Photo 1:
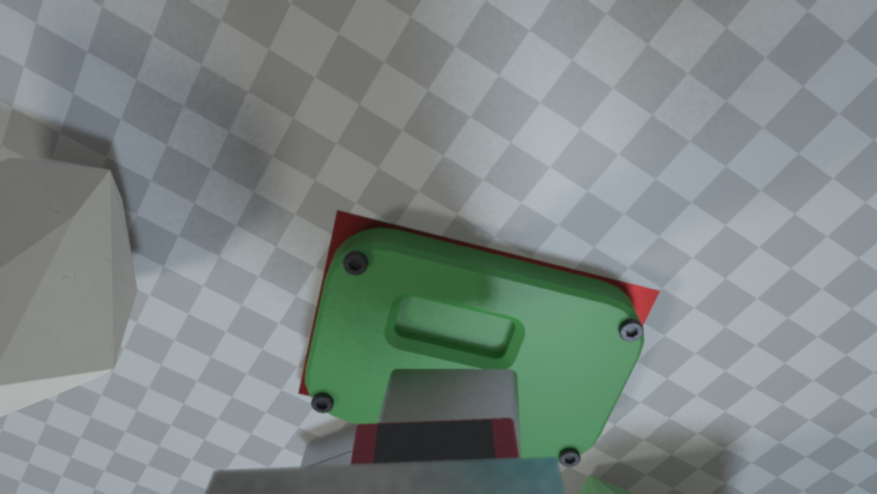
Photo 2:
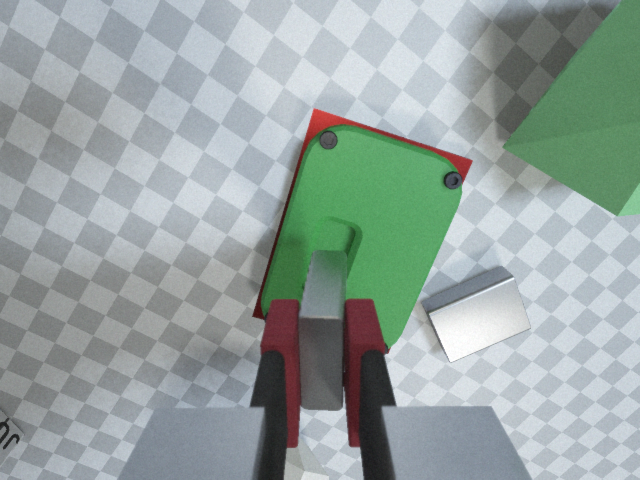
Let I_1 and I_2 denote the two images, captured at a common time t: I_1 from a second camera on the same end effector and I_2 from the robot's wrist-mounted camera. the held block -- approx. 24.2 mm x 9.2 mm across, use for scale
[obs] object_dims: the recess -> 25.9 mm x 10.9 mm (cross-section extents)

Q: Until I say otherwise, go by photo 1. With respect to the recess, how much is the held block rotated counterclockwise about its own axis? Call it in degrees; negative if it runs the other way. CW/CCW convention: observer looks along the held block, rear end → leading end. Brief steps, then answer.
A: Across its leading end, its midline runs from (391, 387) to (517, 388)
Matched to the recess, that would run from (393, 371) to (514, 405)
So it's rolled about 18° counterclockwise
Answer: 18
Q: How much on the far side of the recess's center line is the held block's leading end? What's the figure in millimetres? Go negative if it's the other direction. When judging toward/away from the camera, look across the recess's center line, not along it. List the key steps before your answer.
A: Photo 1: leading end at (454, 388), recess at (454, 333)
Photo 2: leading end at (329, 290), recess at (328, 263)
Let g be the gap along the axis, d the offset away from photo 1's camera, and s the offset to the right in photo 1
s ≈ -0.1 mm
In photo 1 it looks 10.4 mm out along the axis: 0.56 g + 0.83 d = 10.4
In photo 2 it looks 0.1 mm across the axis (right is positive): 1.0 d + 0.06 s = 0.1
Solving: g = 18.4 mm, d = 0.1 mm
Answer: 0.1
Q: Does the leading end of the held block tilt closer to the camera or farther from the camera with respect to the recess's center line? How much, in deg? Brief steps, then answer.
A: If it were straight, the held block would be seen about 39° from end-on
It's seen about 35° from end-on
Its rear end leans 39 - 35 = 4° closer to the camera, so its leading end points farther from the camera
Answer: Farther, 4 deg
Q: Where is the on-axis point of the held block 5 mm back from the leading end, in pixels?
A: (452, 404)
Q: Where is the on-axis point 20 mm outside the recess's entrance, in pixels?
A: (454, 393)
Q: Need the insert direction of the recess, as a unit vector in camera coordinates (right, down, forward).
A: [0.02, -0.45, 0.89]
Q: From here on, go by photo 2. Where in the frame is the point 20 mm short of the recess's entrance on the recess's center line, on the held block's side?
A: (329, 292)
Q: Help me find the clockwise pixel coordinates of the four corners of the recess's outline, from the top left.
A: (324, 220), (358, 230), (332, 302), (299, 293)
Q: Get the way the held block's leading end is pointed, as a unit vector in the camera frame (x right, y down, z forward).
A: [0.08, -0.40, 0.92]
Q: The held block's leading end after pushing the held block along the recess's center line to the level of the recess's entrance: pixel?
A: (328, 263)
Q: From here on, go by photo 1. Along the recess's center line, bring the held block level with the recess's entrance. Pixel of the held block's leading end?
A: (454, 333)
